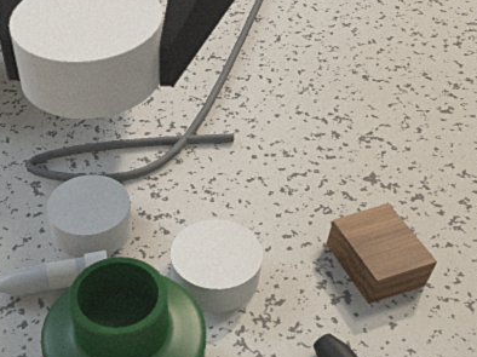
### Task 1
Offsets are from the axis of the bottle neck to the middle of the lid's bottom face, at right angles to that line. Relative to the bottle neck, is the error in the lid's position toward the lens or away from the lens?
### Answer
Away from the lens
